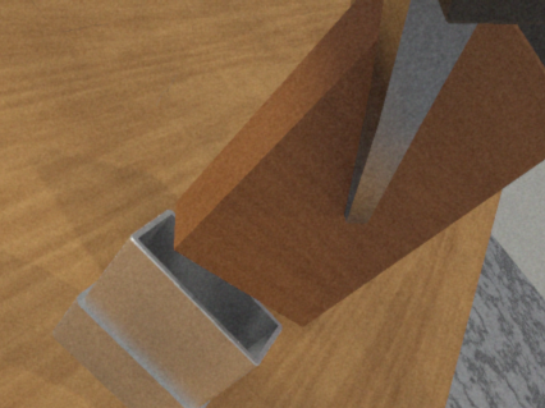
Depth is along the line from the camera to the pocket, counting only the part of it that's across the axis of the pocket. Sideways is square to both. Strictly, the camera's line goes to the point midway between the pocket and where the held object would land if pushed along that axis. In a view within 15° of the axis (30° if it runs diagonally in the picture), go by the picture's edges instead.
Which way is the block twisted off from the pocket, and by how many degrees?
Counterclockwise, 30°

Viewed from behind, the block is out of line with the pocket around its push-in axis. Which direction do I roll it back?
Clockwise

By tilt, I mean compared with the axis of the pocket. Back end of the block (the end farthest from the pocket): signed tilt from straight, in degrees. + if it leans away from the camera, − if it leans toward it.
4°

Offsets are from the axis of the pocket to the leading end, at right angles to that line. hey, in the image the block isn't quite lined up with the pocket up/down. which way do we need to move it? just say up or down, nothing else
up

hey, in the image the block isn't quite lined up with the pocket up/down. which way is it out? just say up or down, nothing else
down

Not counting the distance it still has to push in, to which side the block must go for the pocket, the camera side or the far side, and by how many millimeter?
To the far side, 2 mm.
